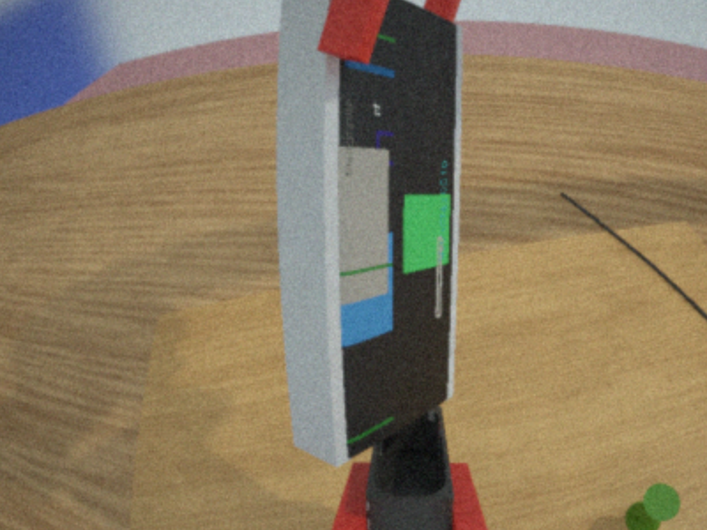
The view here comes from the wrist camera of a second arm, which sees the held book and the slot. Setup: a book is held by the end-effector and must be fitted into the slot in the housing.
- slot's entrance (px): (410, 444)
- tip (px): (381, 418)
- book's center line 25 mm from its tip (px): (380, 344)
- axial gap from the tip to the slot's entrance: 9.4 mm
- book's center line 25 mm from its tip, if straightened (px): (380, 343)
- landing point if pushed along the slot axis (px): (382, 444)
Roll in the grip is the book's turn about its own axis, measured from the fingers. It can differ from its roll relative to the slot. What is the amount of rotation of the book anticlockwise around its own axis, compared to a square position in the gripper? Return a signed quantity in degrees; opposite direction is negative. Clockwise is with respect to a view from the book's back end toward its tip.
-23
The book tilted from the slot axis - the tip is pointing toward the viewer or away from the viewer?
away
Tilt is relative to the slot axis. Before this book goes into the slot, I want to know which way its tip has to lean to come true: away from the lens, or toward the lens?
Toward the lens
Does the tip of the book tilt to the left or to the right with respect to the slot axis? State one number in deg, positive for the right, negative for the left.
0
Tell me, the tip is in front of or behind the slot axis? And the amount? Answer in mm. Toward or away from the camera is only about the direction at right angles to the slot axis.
in front, 0.2 mm
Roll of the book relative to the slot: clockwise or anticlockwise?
clockwise
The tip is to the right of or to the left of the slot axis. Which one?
left
